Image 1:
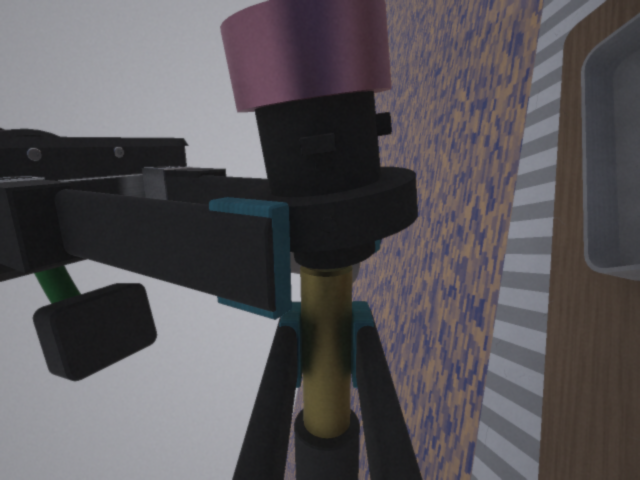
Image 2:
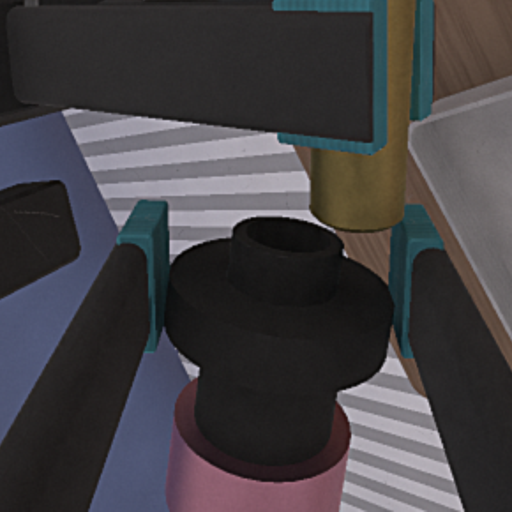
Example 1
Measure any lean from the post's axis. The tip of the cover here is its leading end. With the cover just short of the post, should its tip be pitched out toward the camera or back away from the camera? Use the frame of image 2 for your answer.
Out toward the camera
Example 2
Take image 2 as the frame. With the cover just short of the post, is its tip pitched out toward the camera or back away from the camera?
Back away from the camera
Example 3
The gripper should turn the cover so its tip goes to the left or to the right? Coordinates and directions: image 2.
So the tip goes to the left.
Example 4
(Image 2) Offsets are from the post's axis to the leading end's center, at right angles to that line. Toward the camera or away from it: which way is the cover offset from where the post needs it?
Away
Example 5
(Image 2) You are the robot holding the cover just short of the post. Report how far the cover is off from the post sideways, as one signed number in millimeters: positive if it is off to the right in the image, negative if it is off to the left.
-13.1 mm
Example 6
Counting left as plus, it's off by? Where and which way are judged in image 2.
13.1 mm
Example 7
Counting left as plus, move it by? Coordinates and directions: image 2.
-13.1 mm
